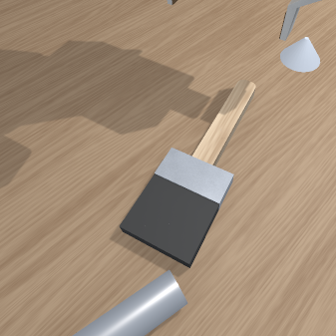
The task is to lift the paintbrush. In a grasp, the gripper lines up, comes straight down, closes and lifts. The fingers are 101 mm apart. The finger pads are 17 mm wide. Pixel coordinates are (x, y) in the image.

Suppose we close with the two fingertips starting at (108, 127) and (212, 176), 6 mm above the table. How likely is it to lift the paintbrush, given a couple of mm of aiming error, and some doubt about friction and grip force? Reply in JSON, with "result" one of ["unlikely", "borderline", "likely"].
{"result": "unlikely"}
